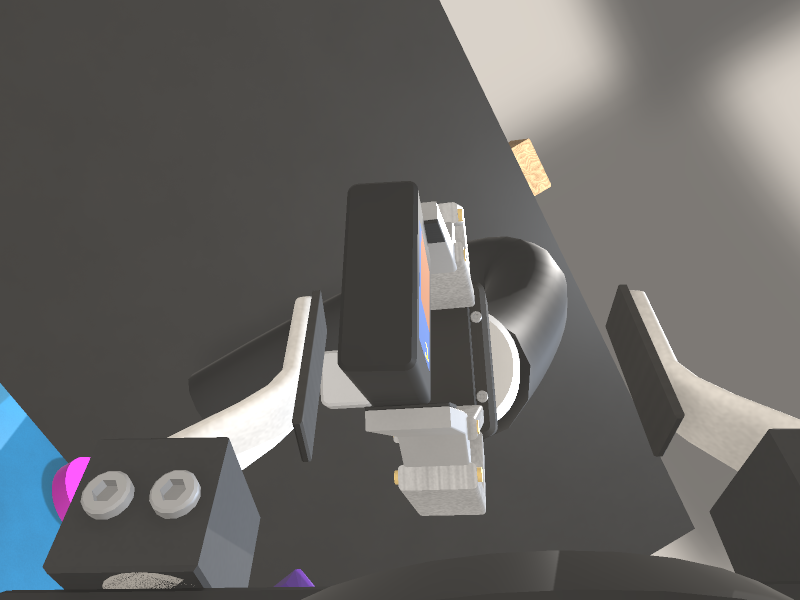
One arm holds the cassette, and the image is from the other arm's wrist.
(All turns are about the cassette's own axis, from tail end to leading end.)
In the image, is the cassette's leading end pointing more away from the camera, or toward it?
toward

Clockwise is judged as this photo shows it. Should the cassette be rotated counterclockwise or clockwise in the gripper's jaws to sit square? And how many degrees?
3° counterclockwise

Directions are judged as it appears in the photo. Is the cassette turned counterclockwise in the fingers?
no

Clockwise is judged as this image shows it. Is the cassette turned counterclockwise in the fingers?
no
